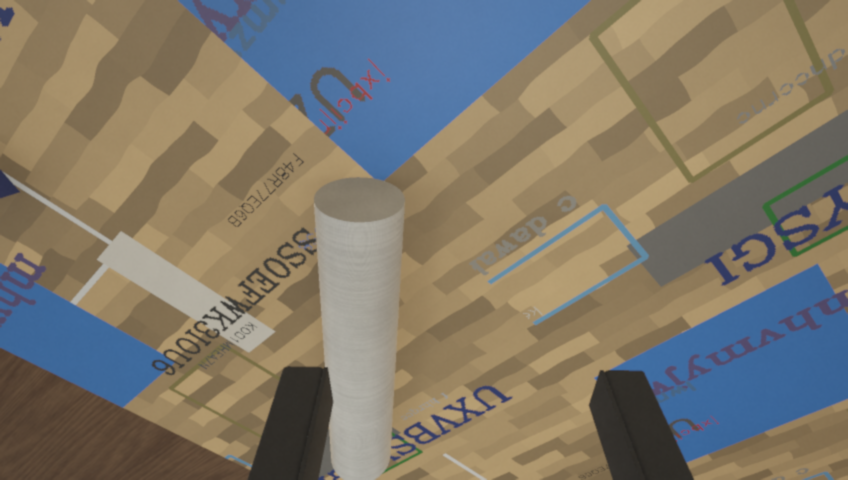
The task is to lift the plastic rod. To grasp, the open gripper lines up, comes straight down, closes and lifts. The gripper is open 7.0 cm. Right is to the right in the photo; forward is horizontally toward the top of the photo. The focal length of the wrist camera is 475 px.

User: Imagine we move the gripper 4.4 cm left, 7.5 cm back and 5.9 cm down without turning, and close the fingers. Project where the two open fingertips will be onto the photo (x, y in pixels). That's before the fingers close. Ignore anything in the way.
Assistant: (275, 385) and (428, 387)

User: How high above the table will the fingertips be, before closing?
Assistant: 3.7 cm

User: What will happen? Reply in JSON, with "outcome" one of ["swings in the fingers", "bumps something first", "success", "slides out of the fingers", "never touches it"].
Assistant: {"outcome": "never touches it"}
